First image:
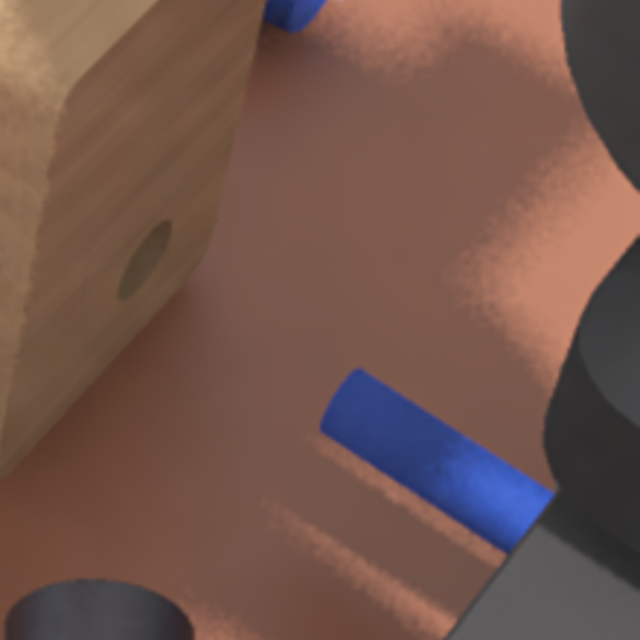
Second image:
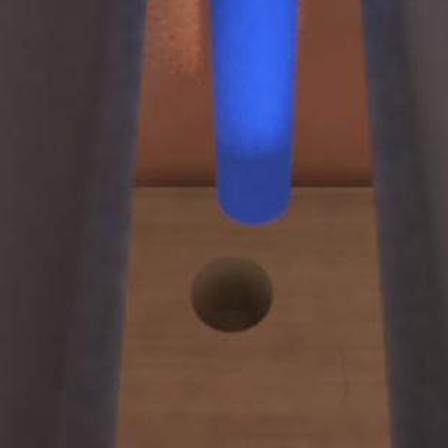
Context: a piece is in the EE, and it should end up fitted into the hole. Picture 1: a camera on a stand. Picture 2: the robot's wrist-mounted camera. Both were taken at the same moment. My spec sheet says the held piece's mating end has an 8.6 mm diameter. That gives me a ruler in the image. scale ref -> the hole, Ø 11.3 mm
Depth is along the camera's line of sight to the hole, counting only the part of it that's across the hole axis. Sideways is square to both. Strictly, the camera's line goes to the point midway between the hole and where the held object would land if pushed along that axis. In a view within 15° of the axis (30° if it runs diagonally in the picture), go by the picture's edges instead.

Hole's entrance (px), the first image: (145, 260)
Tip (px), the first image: (340, 399)
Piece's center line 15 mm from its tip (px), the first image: (455, 475)
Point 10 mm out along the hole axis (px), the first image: (215, 306)
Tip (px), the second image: (253, 191)
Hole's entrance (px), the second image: (231, 293)
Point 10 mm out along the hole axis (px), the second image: (230, 255)
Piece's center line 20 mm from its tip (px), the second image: (253, 88)
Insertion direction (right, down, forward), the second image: [0.00, 0.71, 0.70]
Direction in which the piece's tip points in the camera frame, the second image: [0.00, 0.71, 0.70]
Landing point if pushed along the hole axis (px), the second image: (253, 307)
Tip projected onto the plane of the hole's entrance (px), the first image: (133, 264)

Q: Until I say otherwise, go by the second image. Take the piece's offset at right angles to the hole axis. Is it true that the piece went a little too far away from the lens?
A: No

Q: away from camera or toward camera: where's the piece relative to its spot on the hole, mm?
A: toward camera, 2.1 mm

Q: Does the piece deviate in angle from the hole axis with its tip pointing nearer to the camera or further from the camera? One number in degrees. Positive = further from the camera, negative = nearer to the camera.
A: 0

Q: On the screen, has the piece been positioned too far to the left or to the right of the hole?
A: It has been positioned too far to the right.

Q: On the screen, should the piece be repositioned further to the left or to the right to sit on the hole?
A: It should be repositioned further to the left.

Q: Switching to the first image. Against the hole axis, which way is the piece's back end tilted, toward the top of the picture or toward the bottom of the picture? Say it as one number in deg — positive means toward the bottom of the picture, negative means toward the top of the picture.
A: 0

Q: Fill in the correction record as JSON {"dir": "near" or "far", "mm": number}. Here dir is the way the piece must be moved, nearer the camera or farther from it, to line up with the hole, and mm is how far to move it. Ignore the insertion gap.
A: {"dir": "far", "mm": 3.4}

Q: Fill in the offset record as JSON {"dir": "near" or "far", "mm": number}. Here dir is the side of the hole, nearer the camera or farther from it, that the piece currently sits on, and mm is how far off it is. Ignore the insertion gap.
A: {"dir": "near", "mm": 3.4}
